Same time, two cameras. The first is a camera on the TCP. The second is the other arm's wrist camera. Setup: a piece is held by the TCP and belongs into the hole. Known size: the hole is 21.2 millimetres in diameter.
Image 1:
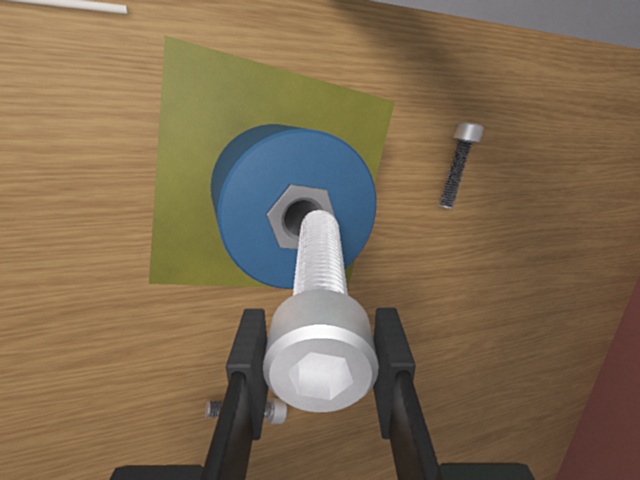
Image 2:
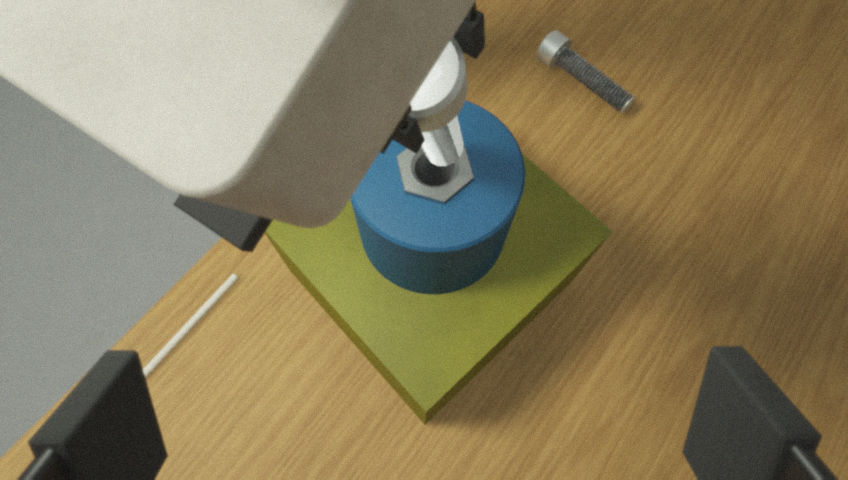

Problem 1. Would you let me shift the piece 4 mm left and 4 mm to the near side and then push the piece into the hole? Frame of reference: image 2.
No. Swing the piece's back end 6 deg right and 19 deg to the far side, pivoting on its leading end. Then make that move, and slide it straight in.
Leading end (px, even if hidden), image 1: (319, 227)
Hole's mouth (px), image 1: (303, 219)
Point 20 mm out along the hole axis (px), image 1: (315, 230)
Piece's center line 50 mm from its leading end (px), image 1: (320, 276)
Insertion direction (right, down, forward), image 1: [-0.34, -0.34, 0.88]
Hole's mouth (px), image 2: (435, 166)
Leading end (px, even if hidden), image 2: (443, 147)
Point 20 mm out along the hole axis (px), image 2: (436, 144)
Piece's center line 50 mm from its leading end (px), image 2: (432, 116)
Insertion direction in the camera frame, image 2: [0.00, 0.39, 0.92]
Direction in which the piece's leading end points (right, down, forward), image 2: [0.13, 0.08, 0.99]
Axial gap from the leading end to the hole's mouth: 12 mm
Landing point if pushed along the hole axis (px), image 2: (442, 160)
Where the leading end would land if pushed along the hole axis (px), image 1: (312, 220)
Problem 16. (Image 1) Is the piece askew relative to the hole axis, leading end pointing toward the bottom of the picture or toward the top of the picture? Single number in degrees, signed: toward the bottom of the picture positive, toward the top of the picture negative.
-4
